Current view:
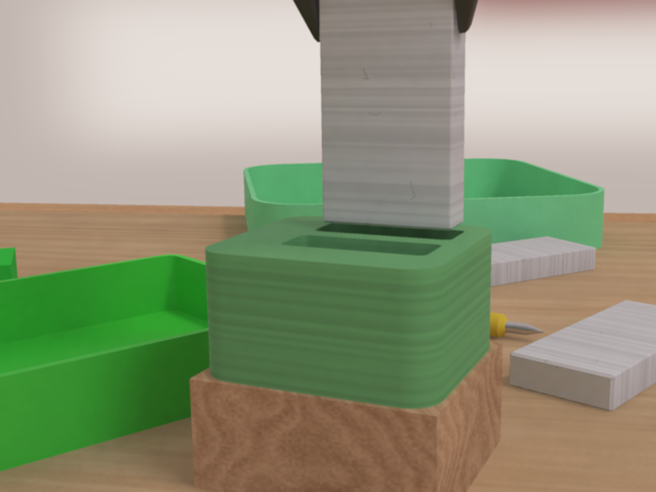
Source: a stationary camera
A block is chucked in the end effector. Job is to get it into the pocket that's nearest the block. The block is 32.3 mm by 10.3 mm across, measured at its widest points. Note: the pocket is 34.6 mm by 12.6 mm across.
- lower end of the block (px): [392, 223]
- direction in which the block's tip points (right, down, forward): [0.02, 0.98, 0.20]
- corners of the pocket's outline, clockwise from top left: [312, 230], [333, 222], [466, 230], [450, 240]
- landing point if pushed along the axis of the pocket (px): [392, 230]

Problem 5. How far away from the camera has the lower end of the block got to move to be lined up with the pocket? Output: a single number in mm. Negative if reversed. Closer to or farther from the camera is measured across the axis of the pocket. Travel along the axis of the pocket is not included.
-0.5
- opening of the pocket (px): [388, 230]
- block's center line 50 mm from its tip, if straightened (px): [392, 8]
